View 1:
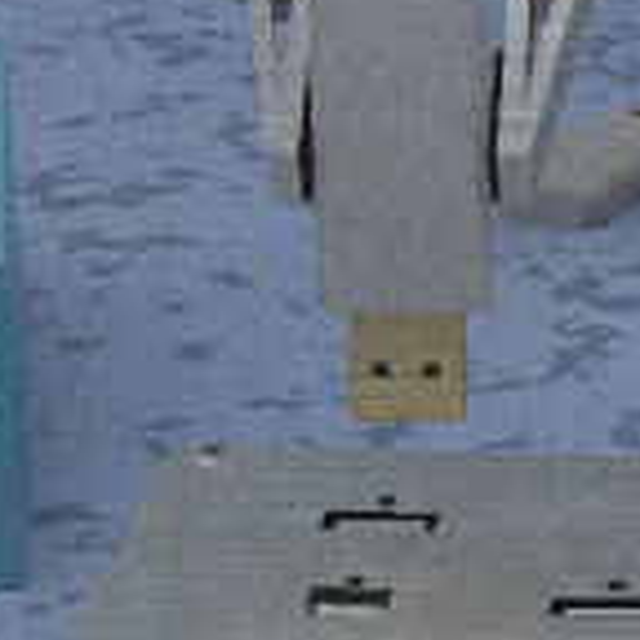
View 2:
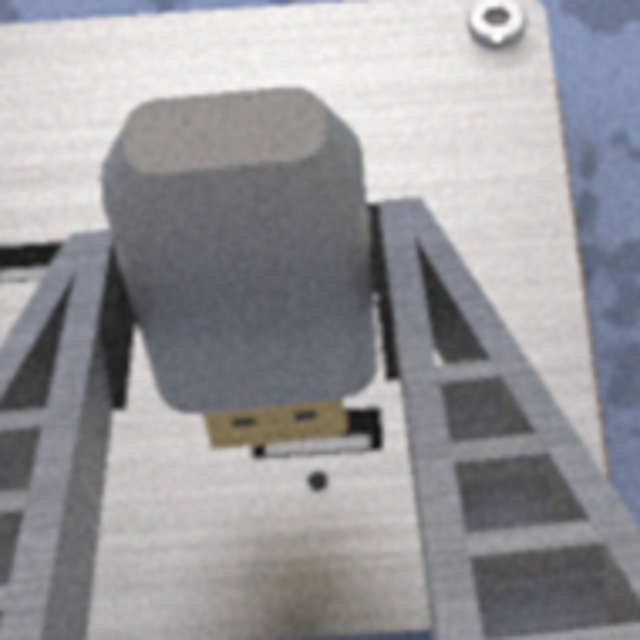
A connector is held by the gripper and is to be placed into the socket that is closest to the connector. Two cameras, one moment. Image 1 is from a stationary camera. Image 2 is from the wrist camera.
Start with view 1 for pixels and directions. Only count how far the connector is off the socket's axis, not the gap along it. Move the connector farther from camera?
No
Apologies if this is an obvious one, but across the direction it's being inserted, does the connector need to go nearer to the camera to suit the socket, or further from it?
nearer
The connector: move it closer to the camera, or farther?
Closer
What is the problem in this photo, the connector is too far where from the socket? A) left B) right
B
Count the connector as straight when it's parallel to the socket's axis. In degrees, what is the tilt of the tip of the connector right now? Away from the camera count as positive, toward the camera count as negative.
-10°
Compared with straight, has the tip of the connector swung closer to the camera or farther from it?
closer
